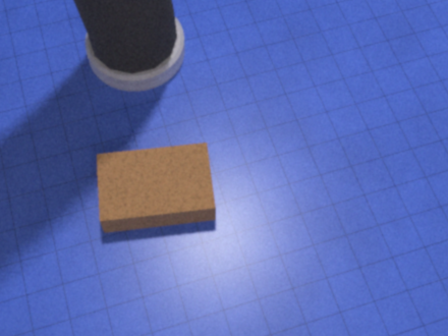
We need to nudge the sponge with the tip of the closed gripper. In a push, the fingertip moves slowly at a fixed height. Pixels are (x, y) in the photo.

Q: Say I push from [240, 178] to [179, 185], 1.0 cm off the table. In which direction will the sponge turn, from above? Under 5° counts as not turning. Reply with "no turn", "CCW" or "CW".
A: no turn
